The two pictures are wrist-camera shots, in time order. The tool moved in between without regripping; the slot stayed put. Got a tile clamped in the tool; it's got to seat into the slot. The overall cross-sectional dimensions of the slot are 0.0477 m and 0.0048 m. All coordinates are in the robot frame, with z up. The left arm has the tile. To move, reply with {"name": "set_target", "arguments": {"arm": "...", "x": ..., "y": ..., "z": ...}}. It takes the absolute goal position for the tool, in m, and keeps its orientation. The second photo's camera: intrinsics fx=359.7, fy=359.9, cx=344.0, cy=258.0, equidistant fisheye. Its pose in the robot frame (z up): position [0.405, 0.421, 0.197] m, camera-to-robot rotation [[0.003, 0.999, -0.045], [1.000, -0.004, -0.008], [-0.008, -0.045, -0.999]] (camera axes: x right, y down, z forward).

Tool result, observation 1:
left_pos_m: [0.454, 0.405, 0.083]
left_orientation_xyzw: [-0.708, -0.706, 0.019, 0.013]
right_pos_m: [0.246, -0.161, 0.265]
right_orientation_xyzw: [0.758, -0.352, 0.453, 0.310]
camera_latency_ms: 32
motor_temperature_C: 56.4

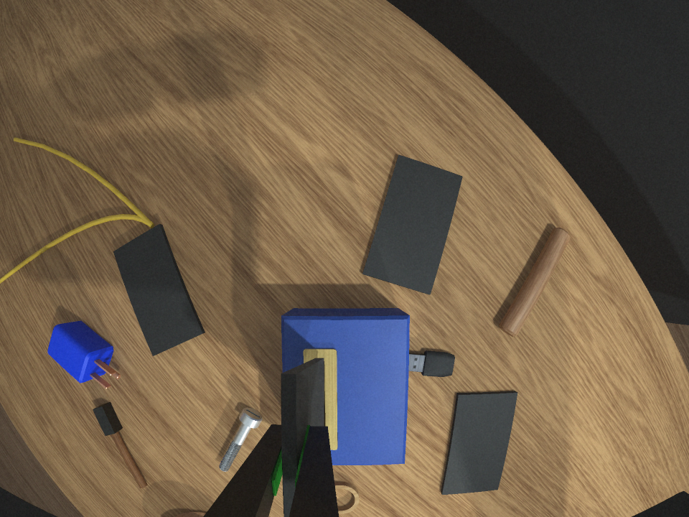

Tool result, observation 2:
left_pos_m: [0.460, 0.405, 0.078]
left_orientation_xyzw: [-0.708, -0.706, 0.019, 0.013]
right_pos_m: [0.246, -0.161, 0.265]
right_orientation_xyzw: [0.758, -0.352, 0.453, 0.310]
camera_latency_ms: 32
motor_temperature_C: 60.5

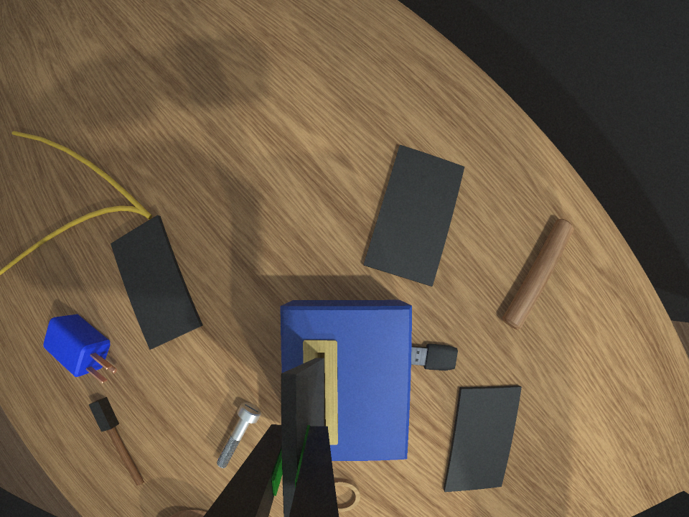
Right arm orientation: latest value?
[0.758, -0.352, 0.453, 0.310]
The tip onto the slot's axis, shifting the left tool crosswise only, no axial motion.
{"name": "set_target", "arguments": {"arm": "left", "x": 0.458, "y": 0.405, "z": 0.078}}
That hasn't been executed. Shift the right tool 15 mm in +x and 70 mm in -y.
{"name": "set_target", "arguments": {"arm": "right", "x": 0.261, "y": -0.231, "z": 0.265}}
